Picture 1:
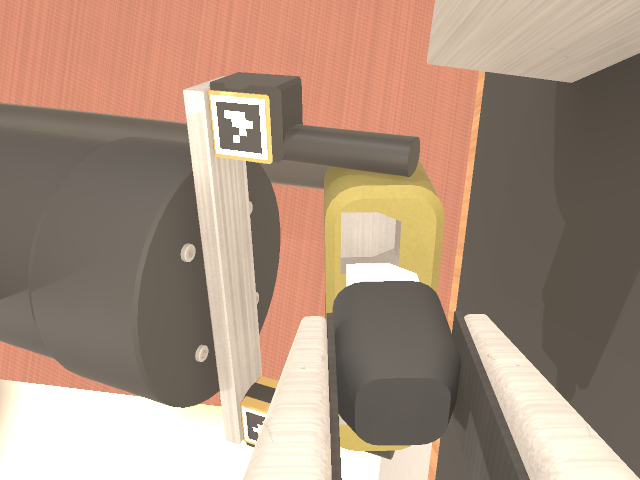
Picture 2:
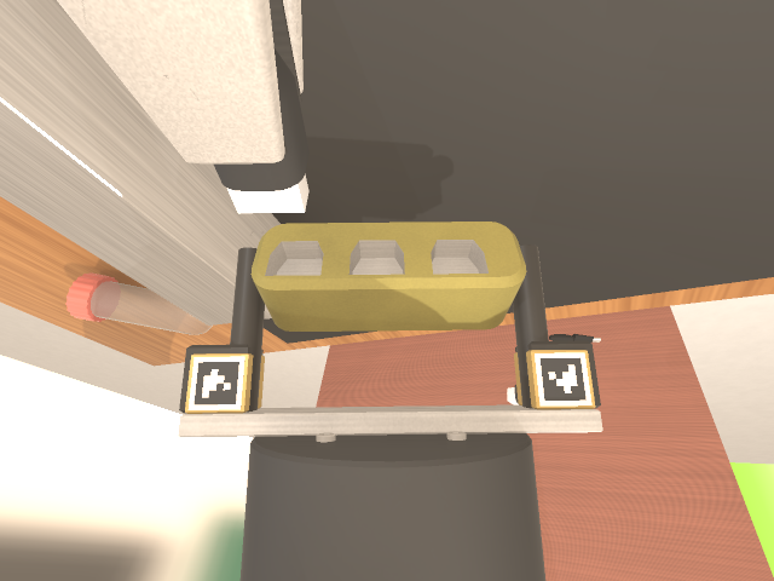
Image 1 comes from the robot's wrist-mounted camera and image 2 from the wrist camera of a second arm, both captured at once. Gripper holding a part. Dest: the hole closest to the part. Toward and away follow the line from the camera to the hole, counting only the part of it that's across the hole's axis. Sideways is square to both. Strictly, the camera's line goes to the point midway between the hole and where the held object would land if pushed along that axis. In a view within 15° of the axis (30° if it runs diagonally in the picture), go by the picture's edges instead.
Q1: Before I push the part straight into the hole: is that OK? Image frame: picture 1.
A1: Yes. It's lined up and straight, so slide it straight in.
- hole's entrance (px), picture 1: (370, 243)
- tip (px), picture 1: (380, 297)
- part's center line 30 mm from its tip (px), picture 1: (401, 408)
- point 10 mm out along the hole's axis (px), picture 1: (374, 265)
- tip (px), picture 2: (276, 195)
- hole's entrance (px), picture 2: (296, 257)
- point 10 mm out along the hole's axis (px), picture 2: (288, 233)
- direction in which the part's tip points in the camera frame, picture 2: [0.00, 0.60, 0.80]
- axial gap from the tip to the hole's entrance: 22.9 mm
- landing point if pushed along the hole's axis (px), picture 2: (296, 257)
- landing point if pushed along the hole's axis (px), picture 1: (370, 243)
